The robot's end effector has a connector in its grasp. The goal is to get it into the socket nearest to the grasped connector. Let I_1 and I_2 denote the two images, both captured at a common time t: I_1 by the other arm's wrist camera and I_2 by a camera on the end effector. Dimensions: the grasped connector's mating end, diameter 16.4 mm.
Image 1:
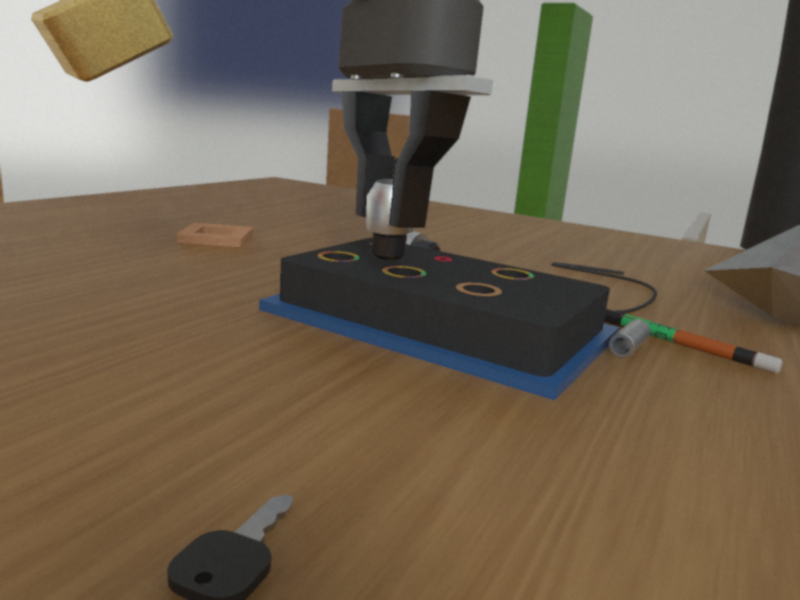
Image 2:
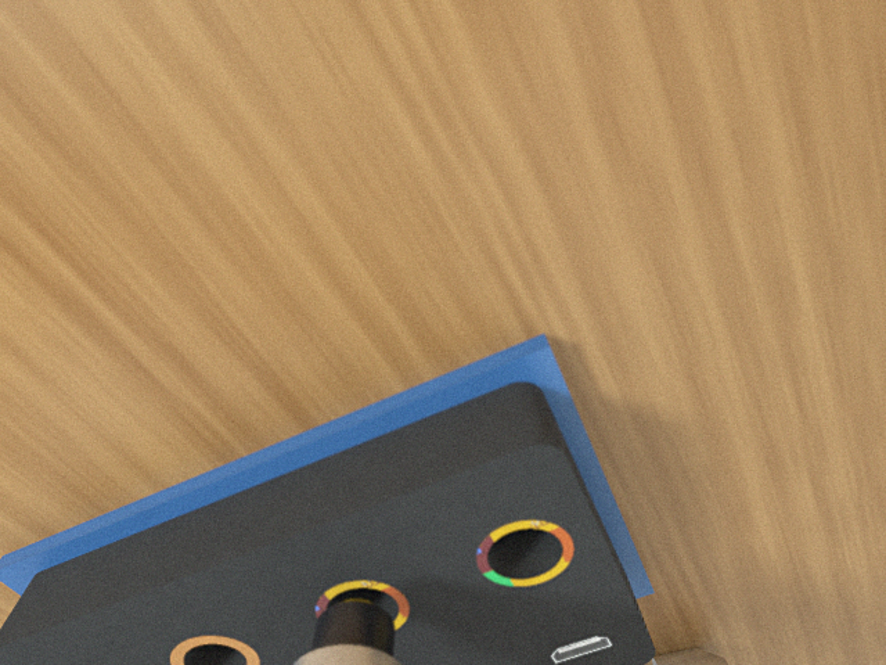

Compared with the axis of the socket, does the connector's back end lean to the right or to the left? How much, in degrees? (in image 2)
left, 2°

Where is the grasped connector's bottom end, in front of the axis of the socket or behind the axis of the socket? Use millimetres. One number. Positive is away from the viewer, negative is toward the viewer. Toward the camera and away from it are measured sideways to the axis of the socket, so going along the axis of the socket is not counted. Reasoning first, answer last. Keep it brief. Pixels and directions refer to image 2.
Image 2: leading end at x=357, y=617, socket at x=362, y=610
Image 1: leading end at x=388, y=256, socket at x=404, y=271
Let g be the gap along the axis, d the offset away from image 2's camera, and s the offset to the right in image 2
s ≈ -1.2 mm
In image 2 it looks 1.2 mm out along the axis: 0.83 g + 0.56 d = 1.2
In image 1 it looks -8.2 mm across the axis (right is positive): 0.88 d - 0.48 s = -8.2
Solving: g = 8.2 mm, d = -10.0 mm
Final answer: -10.0
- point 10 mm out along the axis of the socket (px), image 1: x=406, y=251
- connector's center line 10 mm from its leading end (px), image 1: x=389, y=236
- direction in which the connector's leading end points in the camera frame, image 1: [-0.06, 0.94, 0.35]
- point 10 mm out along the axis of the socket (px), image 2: x=359, y=653
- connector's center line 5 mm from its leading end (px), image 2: x=354, y=639
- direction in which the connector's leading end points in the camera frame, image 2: [-0.02, -0.46, 0.89]
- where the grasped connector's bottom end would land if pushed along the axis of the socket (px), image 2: x=359, y=583
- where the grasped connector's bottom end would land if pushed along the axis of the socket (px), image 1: x=387, y=273

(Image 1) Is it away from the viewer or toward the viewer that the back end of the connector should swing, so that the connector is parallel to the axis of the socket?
away

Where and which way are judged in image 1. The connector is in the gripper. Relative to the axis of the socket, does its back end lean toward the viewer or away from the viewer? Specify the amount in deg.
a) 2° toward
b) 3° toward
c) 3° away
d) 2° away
b
